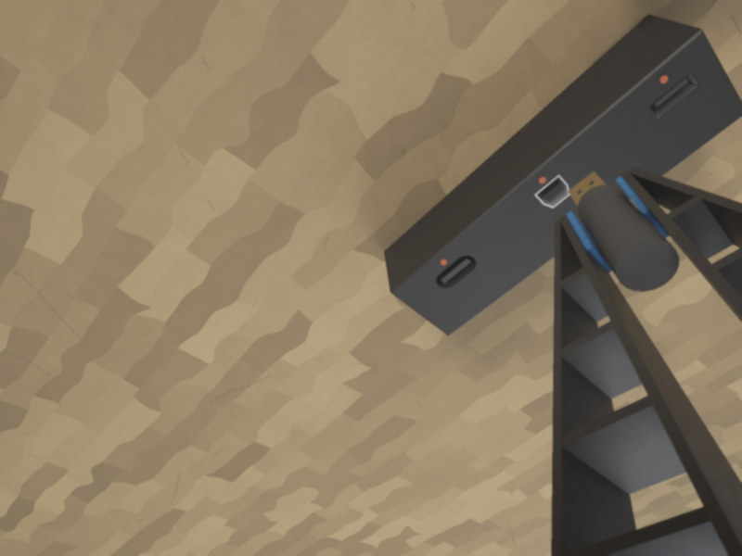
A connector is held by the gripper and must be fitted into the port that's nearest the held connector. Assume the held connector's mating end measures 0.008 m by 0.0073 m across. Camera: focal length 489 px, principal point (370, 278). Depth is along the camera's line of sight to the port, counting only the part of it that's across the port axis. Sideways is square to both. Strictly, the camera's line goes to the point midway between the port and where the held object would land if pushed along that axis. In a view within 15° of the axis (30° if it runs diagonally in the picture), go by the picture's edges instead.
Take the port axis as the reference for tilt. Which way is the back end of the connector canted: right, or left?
It's canted left.
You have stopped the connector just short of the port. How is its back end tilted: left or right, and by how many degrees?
Left, 3°
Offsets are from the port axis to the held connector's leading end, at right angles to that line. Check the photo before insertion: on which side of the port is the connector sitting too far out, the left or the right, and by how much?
The right, 7.4 mm
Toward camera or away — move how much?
7.9 mm away from the camera.
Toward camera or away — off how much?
7.9 mm toward the camera.
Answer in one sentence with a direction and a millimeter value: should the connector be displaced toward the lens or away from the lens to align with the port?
It should be displaced 7.9 mm away from the lens.
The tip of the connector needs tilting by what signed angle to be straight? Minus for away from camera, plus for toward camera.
+14°
